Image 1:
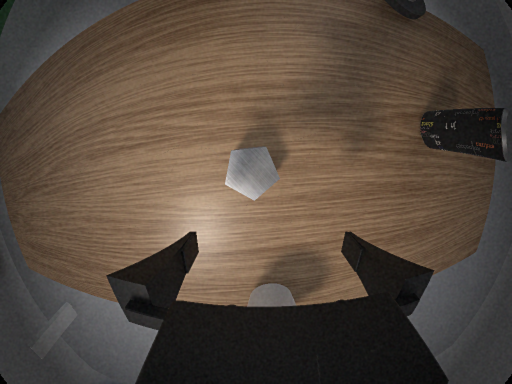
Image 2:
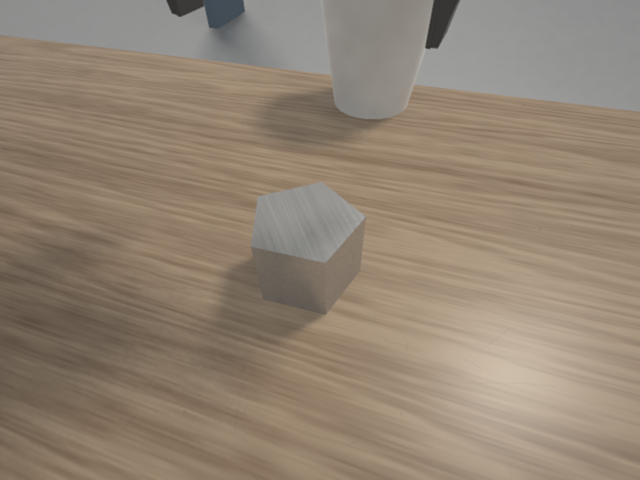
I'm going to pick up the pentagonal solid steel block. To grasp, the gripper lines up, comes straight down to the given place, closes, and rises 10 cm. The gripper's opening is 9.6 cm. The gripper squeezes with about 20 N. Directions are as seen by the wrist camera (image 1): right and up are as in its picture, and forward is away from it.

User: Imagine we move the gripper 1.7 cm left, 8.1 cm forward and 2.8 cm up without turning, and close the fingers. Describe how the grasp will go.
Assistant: It slips out as the fingers close.
